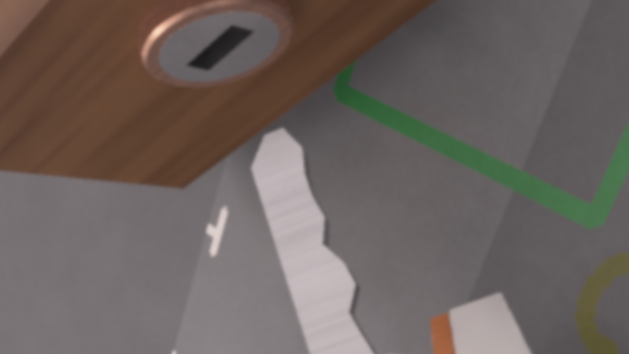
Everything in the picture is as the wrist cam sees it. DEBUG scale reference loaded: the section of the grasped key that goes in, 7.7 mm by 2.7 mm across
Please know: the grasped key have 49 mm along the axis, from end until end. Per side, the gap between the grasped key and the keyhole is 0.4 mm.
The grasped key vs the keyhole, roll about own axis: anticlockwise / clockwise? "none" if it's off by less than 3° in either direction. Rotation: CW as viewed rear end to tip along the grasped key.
Clockwise

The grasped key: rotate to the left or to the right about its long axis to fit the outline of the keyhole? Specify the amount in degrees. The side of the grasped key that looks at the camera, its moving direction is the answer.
Left, 30°

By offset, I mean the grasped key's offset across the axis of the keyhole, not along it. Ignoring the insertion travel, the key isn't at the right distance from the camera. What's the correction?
Bring it closer to the camera.

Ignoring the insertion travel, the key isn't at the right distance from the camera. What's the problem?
It's too far from the camera.
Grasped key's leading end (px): [277, 135]
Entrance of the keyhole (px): [219, 48]
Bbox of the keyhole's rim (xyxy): [185, 24, 255, 70]
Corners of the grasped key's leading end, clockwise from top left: [264, 135], [282, 127], [289, 135], [271, 142]
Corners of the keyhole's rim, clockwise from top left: [185, 65], [231, 24], [255, 30], [208, 70]
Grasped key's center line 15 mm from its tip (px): [315, 256]
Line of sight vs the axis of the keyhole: 62°
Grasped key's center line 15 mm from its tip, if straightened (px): [312, 256]
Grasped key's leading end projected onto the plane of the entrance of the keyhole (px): [257, 67]
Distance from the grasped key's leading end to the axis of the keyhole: 7.4 mm
